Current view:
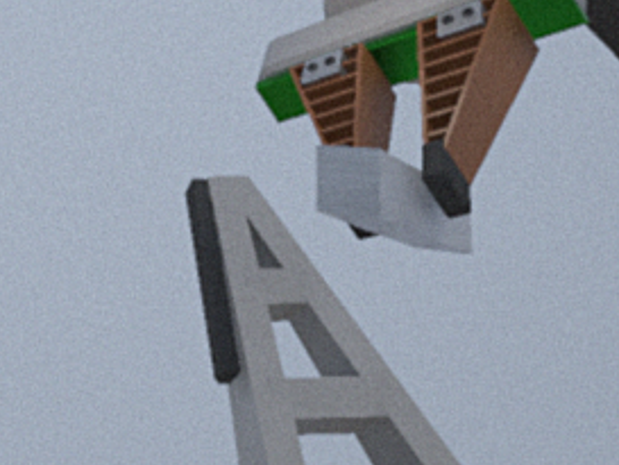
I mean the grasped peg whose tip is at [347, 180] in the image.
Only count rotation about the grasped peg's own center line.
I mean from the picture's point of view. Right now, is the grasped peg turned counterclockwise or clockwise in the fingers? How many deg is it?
Clockwise, 18 degrees
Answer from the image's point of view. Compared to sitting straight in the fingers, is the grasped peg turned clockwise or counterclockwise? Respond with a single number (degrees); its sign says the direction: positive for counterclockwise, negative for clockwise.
-18
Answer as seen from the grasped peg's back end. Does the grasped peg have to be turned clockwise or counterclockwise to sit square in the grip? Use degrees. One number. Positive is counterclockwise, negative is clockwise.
-18
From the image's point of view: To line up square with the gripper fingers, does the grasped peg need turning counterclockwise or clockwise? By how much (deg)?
Counterclockwise, 18 degrees
